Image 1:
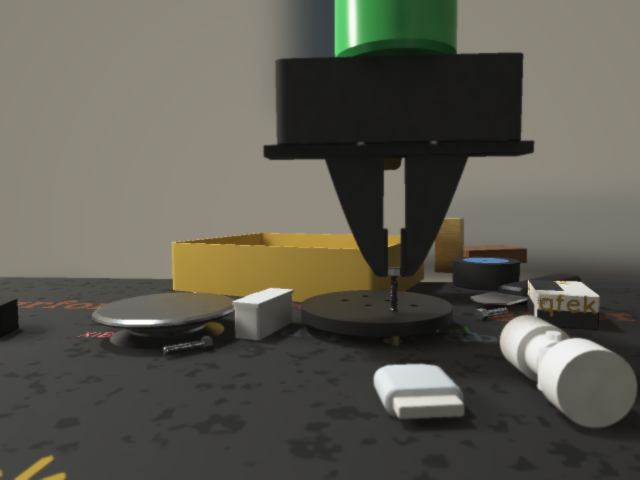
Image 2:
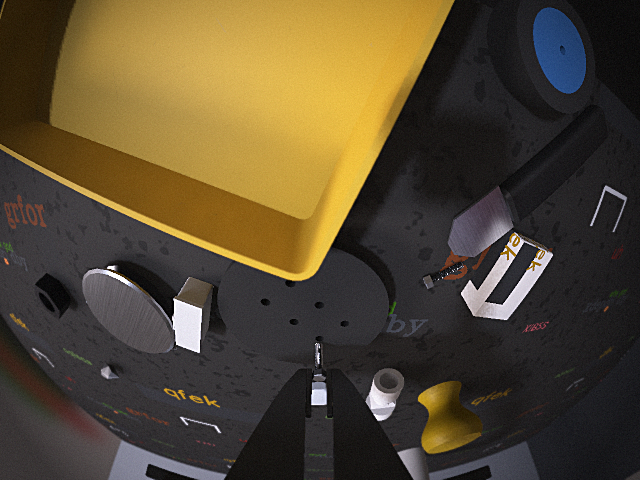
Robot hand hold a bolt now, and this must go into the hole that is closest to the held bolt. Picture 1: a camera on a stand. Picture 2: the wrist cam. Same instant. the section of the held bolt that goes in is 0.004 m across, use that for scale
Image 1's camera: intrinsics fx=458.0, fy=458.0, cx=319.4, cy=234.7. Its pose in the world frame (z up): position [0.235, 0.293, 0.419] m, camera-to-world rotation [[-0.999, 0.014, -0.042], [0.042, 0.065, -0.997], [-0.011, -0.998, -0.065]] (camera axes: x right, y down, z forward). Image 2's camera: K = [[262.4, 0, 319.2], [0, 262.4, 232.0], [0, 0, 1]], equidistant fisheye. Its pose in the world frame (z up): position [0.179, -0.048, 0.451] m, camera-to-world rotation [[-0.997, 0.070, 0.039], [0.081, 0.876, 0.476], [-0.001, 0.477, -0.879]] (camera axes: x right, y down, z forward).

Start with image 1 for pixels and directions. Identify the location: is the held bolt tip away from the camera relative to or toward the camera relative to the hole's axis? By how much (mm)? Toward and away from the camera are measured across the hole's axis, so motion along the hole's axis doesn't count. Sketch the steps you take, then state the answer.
Image 1: tip at [394, 309], hole at [394, 310]
Image 2: tip at [318, 344], hole at [319, 338]
Let g be the gap along the axis, d the offset away from image 1's camera, and s the offset to the right in image 1
s ≈ 0.0 mm
In image 1 it looks 0.4 mm out along the axis: 0.97 g + 0.23 d = 0.4
In image 2 it looks 3.4 mm out along the axis: 0.78 g - 0.62 d + 0.07 s = 3.4
Solving: g = 1.3 mm, d = -3.8 mm
So: 3.8 mm toward
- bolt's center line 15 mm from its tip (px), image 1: [394, 280]
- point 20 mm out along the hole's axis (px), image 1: [394, 272]
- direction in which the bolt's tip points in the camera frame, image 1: [-0.01, 1.00, 0.02]
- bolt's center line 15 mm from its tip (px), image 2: [319, 367]
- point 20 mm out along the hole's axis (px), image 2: [319, 370]
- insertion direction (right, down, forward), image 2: [0.00, -0.48, 0.88]
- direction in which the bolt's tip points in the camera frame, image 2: [-0.01, -0.43, 0.90]
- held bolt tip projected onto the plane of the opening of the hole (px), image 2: [318, 343]
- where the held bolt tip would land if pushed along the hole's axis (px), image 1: [394, 312]
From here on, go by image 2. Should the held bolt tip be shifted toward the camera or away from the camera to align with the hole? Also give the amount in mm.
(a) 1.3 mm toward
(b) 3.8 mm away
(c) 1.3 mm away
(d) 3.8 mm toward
d
